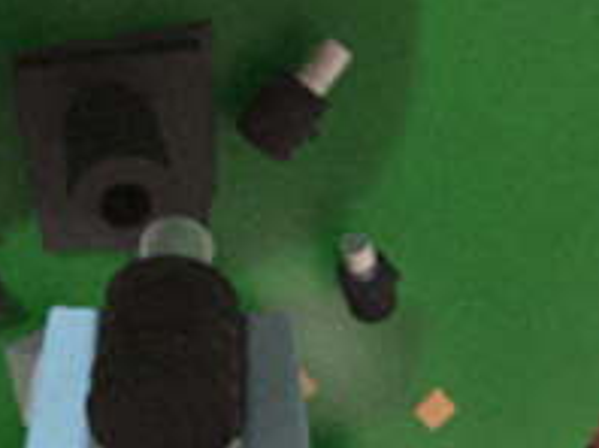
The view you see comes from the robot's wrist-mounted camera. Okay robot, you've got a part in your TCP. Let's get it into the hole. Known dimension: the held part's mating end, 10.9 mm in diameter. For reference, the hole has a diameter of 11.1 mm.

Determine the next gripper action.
Tilt the part's rear end 13 degrees to the right, pivoting on its tip. Shift the part 7 mm to the left and 13 mm further from the camera. Then slide it straight in.
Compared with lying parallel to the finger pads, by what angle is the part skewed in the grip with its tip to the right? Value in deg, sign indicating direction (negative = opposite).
0
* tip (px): [177, 243]
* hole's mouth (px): [125, 206]
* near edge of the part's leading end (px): [171, 216]
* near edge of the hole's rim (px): [119, 183]
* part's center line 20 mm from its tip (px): [168, 339]
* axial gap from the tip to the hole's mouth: 32 mm
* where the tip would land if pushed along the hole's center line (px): [148, 143]
